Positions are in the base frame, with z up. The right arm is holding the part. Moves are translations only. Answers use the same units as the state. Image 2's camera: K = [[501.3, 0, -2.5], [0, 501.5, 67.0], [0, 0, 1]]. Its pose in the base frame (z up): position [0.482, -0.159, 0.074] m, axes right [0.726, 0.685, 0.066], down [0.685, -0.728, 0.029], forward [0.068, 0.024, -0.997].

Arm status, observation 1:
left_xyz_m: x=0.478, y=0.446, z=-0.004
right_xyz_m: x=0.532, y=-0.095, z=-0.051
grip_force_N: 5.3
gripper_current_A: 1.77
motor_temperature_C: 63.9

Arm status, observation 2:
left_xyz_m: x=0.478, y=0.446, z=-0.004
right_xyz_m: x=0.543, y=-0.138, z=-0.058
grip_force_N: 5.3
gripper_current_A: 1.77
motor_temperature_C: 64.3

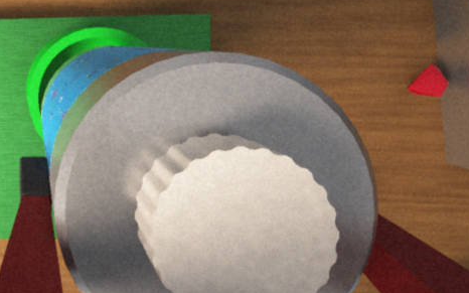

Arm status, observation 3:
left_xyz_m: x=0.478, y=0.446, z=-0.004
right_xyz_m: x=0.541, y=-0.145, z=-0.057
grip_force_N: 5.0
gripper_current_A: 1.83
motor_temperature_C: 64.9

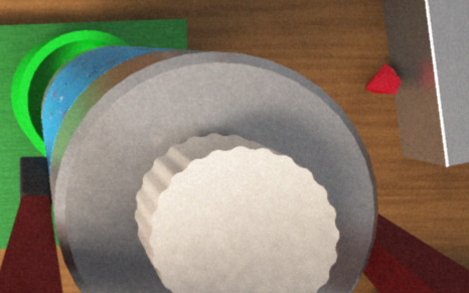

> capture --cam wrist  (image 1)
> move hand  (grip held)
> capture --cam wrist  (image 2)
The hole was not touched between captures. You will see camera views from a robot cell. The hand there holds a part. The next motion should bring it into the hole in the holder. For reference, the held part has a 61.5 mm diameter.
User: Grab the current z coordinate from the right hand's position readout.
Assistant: -0.057 m
